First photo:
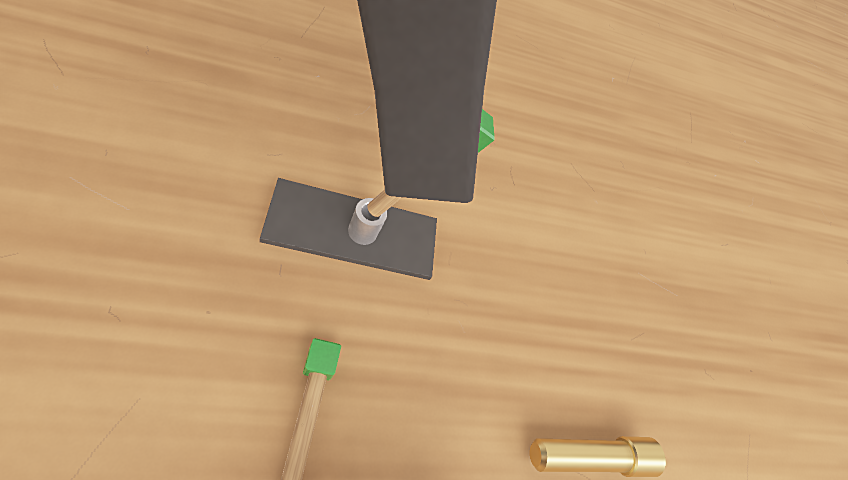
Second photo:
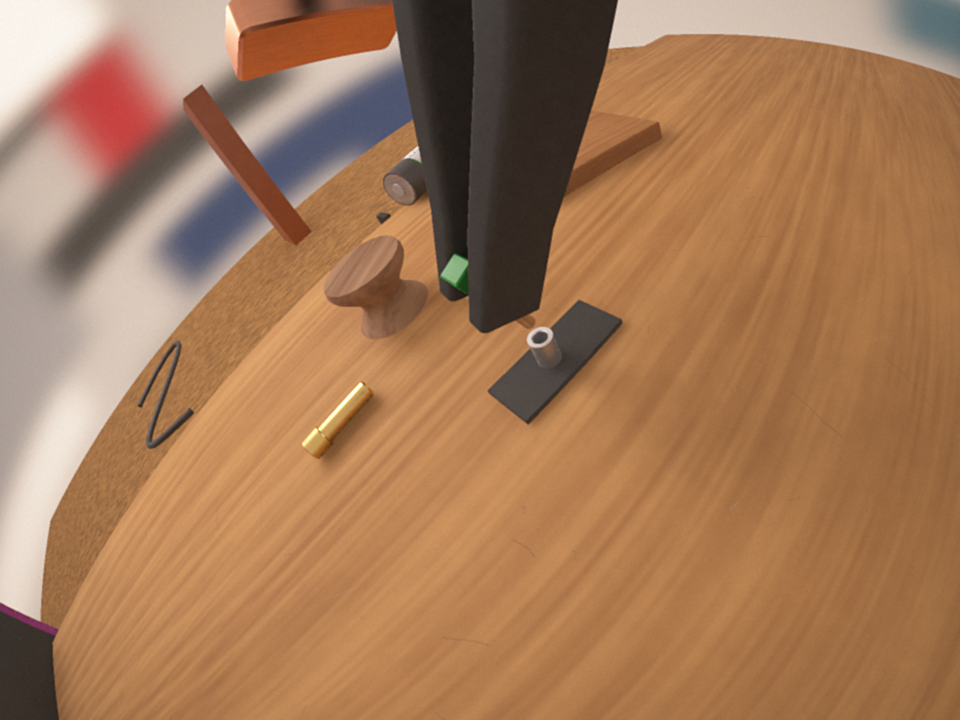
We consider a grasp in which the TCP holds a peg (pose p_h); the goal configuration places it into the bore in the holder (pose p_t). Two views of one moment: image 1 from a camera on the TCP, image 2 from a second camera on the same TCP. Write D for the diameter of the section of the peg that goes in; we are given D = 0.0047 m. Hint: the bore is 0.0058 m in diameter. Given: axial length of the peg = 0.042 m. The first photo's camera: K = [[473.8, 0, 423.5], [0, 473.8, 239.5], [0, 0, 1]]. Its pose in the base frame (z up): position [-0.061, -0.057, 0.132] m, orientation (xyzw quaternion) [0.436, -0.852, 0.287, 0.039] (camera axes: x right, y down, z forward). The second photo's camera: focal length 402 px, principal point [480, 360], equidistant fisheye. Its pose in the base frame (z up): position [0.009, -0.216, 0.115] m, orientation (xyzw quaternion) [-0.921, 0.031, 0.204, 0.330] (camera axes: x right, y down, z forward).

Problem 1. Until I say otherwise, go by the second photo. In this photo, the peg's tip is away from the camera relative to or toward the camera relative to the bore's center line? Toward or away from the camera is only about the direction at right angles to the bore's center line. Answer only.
away

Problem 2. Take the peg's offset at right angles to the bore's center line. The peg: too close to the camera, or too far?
Too far

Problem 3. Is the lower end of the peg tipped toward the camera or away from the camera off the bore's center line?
away

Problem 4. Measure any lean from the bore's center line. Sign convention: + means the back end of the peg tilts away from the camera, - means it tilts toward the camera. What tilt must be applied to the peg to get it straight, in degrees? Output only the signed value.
+16

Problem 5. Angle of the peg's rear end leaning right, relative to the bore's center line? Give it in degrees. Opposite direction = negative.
-16

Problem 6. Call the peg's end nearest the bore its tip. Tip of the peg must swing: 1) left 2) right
1
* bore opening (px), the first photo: [371, 211]
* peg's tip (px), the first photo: [374, 209]
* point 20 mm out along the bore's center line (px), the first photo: [389, 172]
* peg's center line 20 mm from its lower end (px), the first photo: [419, 171]
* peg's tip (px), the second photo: [529, 322]
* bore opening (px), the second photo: [539, 337]
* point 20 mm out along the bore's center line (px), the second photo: [521, 296]
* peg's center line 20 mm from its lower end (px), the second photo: [499, 300]
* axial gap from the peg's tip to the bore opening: 5.9 mm
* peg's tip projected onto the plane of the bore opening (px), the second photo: [534, 333]
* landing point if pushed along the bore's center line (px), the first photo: [369, 219]

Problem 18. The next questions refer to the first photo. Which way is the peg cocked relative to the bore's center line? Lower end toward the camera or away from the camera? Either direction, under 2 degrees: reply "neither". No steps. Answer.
toward

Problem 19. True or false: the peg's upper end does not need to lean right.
true
